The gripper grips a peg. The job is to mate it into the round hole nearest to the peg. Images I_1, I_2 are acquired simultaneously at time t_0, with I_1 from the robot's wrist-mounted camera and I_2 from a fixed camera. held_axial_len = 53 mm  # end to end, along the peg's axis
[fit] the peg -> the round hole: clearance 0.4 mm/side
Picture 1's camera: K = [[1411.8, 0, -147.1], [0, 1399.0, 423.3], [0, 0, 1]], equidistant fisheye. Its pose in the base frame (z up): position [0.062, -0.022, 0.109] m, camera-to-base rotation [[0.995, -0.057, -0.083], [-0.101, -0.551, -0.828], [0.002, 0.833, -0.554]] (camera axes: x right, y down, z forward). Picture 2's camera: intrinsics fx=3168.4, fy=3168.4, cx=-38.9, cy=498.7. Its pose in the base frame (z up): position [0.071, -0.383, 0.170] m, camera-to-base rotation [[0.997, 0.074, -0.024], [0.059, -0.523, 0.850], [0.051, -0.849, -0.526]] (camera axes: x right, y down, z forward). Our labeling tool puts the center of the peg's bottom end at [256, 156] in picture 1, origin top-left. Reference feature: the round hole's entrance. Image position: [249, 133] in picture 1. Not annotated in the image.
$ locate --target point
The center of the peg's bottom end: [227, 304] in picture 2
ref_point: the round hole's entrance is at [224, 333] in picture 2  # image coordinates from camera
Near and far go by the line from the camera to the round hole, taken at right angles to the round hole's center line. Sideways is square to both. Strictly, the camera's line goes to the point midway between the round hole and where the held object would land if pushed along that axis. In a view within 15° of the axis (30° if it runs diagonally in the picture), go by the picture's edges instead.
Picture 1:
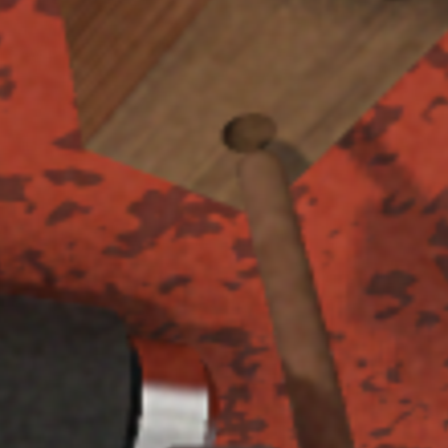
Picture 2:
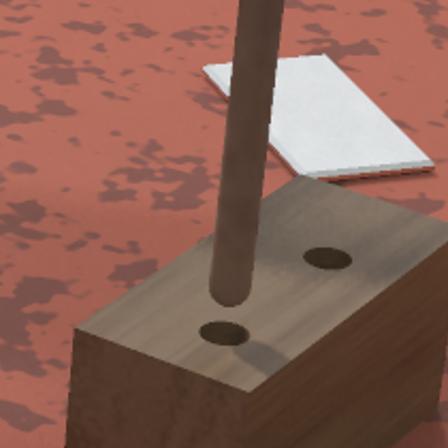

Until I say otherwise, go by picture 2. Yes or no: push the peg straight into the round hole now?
Yes. It's lined up and straight, so slide it straight in.
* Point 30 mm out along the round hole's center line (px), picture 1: [316, 414]
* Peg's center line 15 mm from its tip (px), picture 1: [290, 289]
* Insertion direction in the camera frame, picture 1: [0.00, -0.83, 0.55]
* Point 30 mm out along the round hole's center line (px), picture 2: [255, 50]
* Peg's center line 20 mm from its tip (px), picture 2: [248, 117]
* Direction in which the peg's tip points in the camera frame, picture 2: [-0.05, 0.85, 0.53]
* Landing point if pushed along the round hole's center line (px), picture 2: [224, 332]
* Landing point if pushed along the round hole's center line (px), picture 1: [249, 131]
